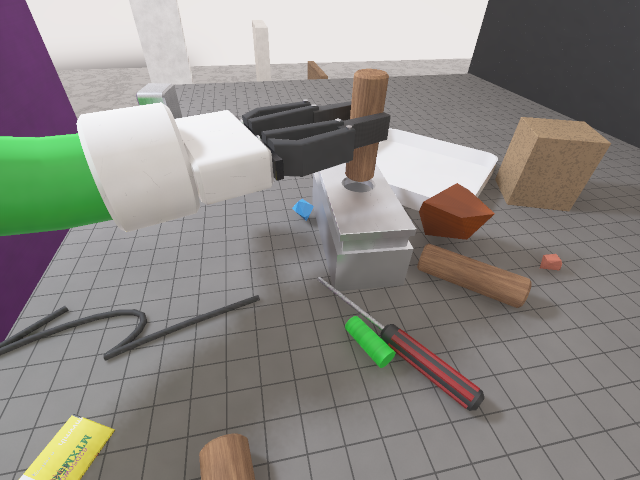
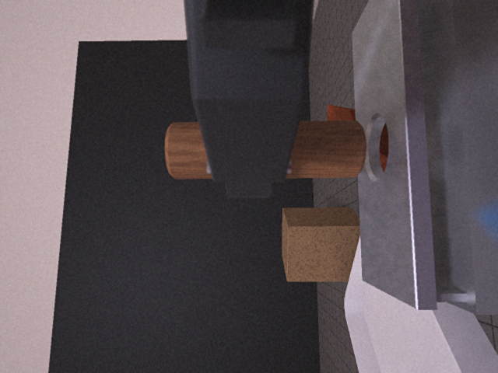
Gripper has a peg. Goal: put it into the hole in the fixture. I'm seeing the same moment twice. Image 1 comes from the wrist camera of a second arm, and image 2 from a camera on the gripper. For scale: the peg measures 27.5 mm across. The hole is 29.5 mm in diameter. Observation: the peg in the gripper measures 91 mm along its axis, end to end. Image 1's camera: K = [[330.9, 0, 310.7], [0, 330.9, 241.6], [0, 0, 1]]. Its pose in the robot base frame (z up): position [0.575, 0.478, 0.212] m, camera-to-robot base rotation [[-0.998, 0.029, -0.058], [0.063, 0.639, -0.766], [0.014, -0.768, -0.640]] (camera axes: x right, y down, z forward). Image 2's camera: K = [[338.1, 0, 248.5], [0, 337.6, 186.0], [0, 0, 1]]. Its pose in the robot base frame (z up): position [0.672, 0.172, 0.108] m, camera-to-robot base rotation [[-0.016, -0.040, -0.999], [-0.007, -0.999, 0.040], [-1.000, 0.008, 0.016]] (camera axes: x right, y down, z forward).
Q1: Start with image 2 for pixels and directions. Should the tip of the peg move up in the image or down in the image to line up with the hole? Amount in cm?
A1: up, 0.05 cm
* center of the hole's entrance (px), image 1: x=358, y=183
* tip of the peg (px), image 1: x=359, y=175
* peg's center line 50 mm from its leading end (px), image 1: x=365, y=123
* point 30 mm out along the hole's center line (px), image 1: x=361, y=154
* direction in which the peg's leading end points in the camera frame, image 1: [-0.01, 0.77, 0.64]
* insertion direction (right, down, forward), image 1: [-0.01, 0.77, 0.64]
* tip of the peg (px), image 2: x=358, y=149
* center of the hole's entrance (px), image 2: x=375, y=148
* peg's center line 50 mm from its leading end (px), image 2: x=254, y=150
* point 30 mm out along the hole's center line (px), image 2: x=312, y=148
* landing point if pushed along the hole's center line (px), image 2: x=375, y=149
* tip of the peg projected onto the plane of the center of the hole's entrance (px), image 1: x=358, y=183
